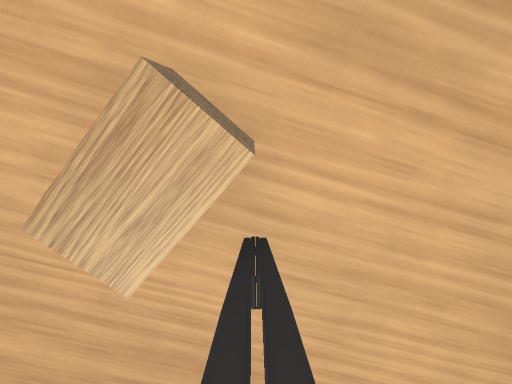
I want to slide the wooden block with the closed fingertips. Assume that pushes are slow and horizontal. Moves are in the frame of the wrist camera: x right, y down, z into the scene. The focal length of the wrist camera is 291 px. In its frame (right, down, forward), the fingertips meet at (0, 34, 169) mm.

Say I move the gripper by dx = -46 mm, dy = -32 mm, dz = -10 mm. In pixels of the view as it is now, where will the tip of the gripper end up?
(170, 194)

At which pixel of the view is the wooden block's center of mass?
(151, 179)

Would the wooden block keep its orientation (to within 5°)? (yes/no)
no

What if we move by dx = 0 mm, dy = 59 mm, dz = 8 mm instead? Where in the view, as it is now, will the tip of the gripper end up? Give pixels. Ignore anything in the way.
(255, 345)

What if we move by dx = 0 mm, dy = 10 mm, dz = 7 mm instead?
(255, 264)

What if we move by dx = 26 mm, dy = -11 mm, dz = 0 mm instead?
(300, 230)
